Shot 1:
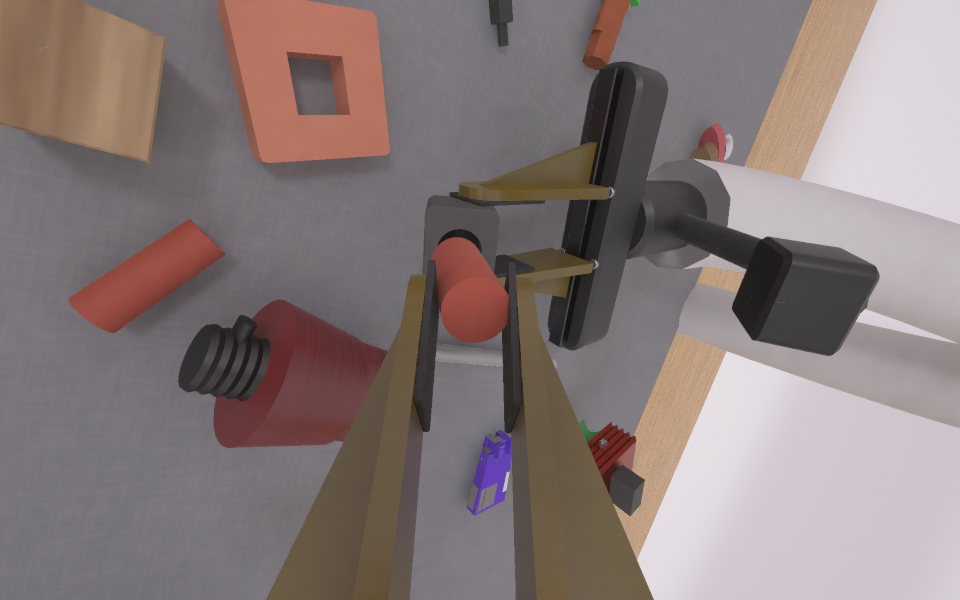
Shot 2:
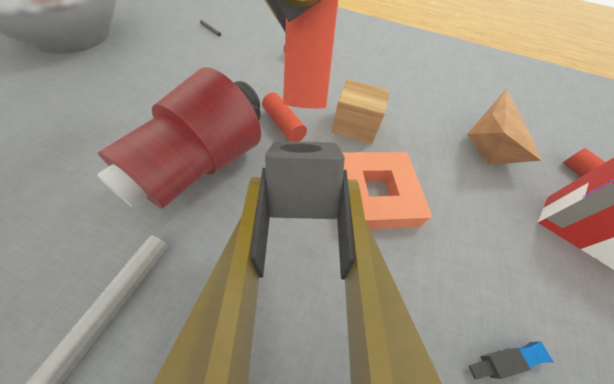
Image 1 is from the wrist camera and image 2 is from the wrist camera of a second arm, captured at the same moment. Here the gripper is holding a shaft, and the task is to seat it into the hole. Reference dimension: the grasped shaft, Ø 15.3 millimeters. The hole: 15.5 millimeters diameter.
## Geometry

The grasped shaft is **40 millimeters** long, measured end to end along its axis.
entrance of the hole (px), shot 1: (459, 251)
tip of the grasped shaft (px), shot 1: (456, 261)
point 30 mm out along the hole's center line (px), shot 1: (463, 283)
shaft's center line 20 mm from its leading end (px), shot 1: (464, 282)
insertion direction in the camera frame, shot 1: [-0.08, -0.40, 0.91]
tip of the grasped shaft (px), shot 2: (304, 104)
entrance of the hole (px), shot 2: (301, 147)
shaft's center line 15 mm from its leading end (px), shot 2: (308, 56)
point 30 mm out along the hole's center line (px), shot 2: (302, 54)
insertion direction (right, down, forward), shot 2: [-0.03, 0.93, 0.38]
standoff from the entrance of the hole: 14.8 mm
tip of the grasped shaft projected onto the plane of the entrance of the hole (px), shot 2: (303, 147)
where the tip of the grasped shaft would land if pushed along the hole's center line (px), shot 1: (455, 248)

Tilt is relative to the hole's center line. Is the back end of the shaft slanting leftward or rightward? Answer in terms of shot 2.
It slants rightward.

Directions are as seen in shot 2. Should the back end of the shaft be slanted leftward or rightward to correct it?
It should be slanted leftward.

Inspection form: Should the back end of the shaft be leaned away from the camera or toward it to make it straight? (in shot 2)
The back end should be leaned 4° away from the camera.

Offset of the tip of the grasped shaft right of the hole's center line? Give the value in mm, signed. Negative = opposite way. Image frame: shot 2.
+1.0

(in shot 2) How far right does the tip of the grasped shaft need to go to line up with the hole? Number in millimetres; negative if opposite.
-1.0

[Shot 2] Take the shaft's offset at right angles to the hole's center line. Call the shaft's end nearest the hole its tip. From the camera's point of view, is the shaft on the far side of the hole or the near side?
The far side

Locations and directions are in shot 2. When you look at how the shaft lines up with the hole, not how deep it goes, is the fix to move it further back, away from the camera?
No

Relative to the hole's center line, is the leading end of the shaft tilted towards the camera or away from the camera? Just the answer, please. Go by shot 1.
away

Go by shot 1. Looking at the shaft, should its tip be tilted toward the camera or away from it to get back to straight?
toward
